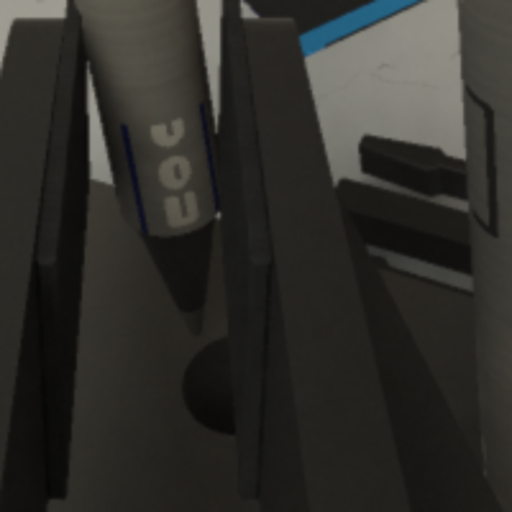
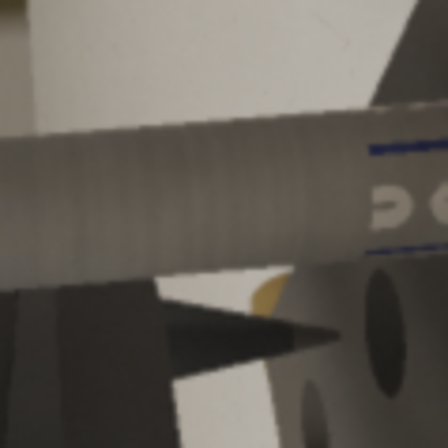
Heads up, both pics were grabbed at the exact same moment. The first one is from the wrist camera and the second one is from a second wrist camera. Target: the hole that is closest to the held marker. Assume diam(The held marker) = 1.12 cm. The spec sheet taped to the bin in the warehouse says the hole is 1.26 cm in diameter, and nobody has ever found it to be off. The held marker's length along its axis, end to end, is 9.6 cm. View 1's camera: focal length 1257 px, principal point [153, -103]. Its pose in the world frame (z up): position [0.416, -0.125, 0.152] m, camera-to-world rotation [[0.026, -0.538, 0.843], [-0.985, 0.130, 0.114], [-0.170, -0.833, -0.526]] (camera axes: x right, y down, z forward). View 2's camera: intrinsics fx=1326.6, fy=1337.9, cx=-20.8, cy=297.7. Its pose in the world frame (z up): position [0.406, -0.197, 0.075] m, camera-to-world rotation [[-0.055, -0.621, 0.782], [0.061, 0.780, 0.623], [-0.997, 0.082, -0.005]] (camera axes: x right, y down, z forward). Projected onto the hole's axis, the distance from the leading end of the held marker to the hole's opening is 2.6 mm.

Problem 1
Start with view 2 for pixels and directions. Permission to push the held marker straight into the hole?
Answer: No. Swing the held marker's back end 3 degrees down in the image, pivoting on its leading end. Shift the held marker 0.007 m closer to the camera. Then push it straight in.
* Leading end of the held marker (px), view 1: [196, 332]
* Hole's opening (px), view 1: [239, 382]
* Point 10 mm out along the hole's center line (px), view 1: [226, 321]
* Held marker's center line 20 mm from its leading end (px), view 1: [171, 195]
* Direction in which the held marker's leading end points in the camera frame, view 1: [0.14, 0.87, 0.48]
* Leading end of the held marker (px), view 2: [339, 336]
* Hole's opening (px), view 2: [384, 333]
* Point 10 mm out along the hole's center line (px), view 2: [281, 341]
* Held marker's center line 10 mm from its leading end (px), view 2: [240, 338]
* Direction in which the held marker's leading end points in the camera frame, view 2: [1.00, -0.02, -0.03]
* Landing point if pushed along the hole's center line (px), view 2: [364, 334]
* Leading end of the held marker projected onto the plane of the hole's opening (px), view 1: [200, 347]
